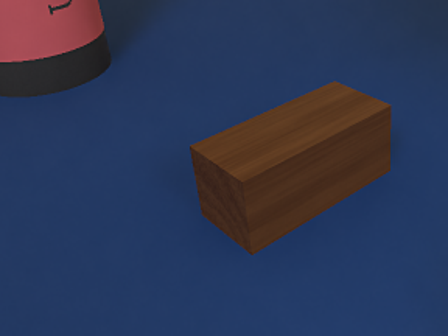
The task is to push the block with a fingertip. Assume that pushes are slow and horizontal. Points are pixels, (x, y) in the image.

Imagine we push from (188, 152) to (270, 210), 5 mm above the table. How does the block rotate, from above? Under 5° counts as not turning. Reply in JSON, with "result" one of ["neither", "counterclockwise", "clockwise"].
{"result": "counterclockwise"}
